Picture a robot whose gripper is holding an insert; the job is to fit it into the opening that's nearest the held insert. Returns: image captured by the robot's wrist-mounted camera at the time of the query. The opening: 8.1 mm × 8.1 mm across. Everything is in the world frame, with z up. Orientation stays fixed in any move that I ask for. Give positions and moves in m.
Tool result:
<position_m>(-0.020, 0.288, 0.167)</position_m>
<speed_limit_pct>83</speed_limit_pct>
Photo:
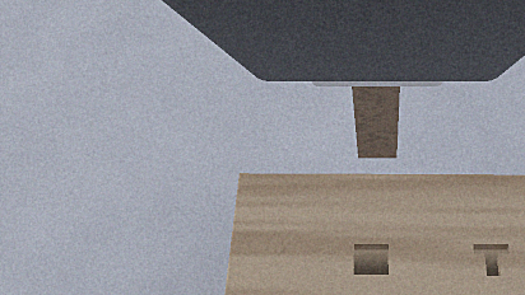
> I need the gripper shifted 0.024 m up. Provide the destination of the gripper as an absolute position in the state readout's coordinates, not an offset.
(-0.020, 0.288, 0.191)
